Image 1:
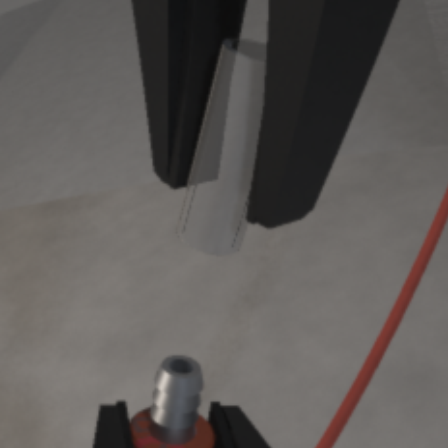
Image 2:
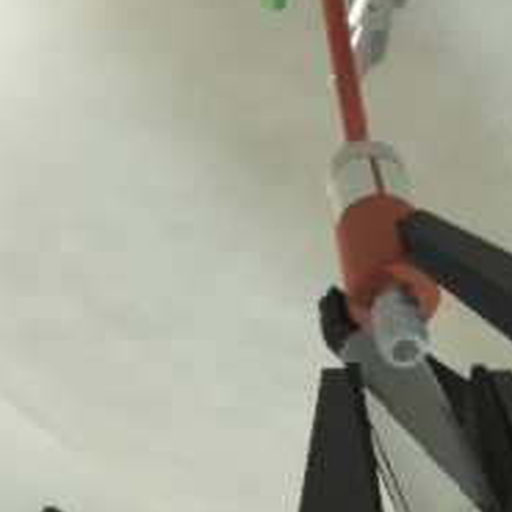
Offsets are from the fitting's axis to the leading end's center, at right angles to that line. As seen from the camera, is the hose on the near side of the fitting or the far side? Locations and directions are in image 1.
far

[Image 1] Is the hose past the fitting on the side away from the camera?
Yes

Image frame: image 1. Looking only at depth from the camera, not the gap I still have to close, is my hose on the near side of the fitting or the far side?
It's on the far side.

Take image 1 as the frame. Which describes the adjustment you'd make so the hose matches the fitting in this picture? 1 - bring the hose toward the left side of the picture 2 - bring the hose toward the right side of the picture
1

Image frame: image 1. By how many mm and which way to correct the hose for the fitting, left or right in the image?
1.6 mm left

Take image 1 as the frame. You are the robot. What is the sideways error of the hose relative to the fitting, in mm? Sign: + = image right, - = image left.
+1.6 mm

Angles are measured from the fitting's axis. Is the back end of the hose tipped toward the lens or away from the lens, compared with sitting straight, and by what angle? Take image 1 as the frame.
Toward the lens, 7°

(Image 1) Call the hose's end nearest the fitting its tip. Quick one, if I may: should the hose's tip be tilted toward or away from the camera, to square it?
Toward

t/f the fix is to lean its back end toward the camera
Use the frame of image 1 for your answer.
false

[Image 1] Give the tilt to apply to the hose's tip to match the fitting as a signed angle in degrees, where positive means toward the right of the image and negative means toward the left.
+8°
